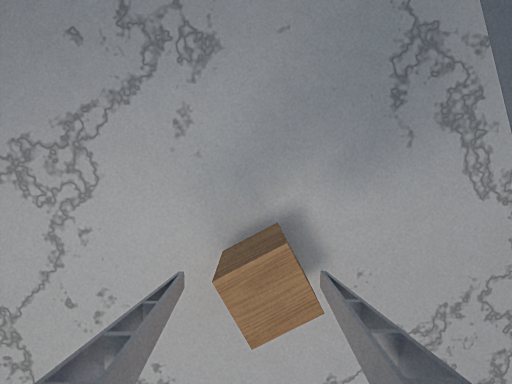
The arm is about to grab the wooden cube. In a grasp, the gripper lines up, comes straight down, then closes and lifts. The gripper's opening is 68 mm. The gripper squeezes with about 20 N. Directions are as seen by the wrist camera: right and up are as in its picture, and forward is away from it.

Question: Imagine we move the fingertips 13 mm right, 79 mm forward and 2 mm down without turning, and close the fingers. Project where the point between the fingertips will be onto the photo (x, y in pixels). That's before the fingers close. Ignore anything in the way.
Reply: [269, 246]

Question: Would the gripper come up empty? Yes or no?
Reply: Yes

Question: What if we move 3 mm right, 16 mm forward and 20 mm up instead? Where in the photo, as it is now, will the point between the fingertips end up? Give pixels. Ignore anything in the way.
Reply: [258, 233]

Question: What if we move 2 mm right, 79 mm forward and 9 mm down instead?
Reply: [256, 254]
